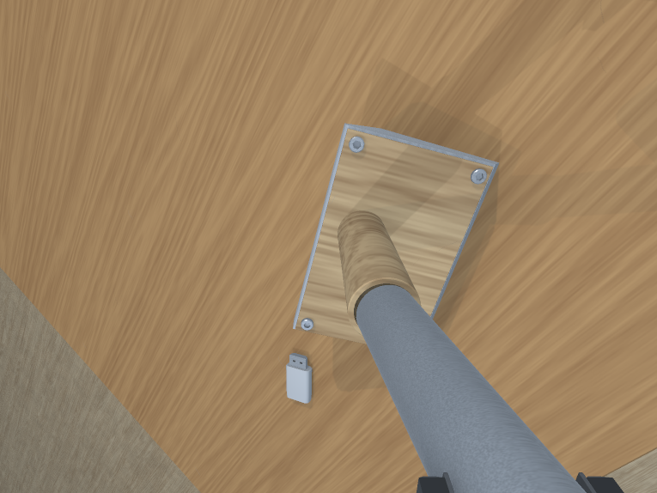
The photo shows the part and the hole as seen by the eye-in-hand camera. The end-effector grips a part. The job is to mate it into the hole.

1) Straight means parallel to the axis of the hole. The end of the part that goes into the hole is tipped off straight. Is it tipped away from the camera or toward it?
away
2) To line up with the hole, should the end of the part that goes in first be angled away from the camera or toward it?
toward
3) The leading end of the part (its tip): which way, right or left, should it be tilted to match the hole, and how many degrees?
Right, 8°
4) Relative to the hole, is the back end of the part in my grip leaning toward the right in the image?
Yes
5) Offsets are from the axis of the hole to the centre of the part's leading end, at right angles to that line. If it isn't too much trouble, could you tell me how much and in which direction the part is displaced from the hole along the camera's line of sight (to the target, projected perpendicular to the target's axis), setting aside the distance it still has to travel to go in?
1 mm toward the camera
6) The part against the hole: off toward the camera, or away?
toward the camera
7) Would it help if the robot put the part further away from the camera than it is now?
Yes
